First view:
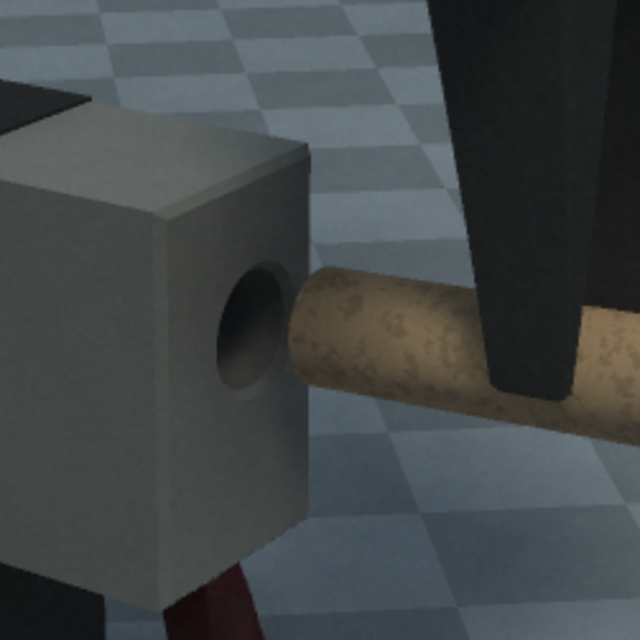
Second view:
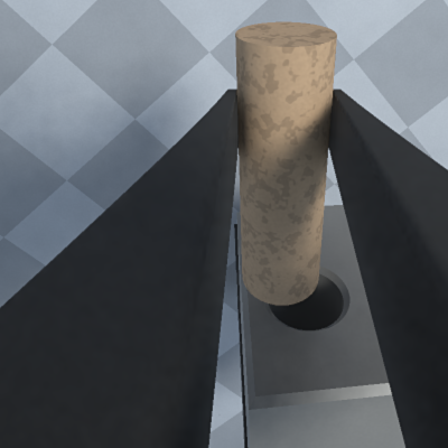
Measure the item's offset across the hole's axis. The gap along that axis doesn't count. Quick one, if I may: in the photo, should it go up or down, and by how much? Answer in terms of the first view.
Down, 3.3 mm
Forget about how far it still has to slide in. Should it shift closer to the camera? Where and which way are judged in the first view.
Yes
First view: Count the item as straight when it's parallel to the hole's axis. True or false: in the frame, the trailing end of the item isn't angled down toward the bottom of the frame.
True
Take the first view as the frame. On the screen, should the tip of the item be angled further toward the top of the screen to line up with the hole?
Yes
